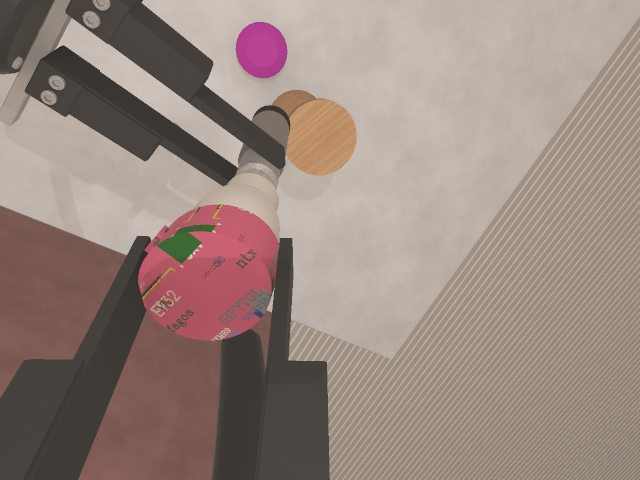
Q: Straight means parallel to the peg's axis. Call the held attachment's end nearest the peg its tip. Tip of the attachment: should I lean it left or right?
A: Left.
